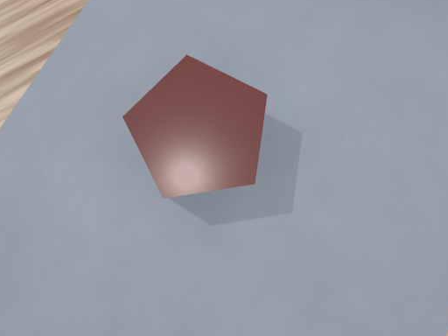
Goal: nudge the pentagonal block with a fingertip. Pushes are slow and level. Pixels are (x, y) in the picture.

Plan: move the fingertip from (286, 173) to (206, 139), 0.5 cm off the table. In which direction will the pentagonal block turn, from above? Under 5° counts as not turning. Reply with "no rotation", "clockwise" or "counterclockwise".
no rotation
